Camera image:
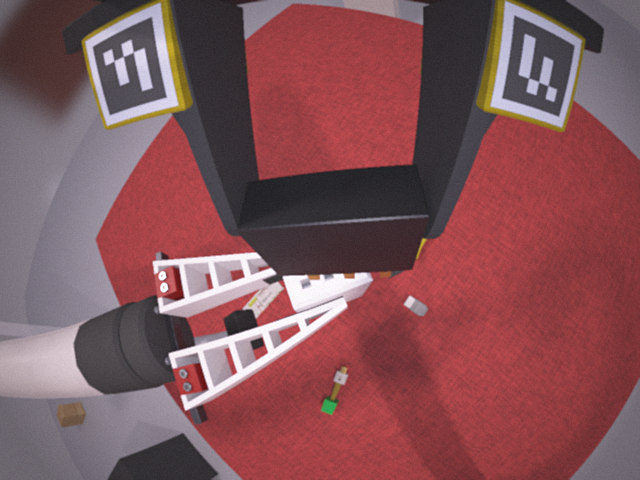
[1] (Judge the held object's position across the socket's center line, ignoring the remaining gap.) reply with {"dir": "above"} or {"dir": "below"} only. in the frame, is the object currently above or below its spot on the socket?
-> {"dir": "below"}
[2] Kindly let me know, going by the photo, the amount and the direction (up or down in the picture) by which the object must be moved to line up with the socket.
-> Up, 10.0 mm
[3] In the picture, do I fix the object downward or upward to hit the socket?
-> Fix it upward in the picture.
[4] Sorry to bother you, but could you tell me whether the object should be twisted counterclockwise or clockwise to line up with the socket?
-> Counterclockwise
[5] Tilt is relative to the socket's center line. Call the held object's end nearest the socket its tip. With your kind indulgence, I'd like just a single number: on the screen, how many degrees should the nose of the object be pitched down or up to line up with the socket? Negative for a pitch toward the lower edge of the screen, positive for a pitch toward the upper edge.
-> +6°
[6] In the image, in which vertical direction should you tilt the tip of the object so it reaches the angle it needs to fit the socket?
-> Up
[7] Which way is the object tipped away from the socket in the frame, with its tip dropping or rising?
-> dropping
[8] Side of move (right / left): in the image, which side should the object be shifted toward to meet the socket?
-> Left
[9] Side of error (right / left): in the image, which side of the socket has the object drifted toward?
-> Right
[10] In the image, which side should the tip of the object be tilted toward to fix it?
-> Left
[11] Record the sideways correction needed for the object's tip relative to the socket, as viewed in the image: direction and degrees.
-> Left, 9°
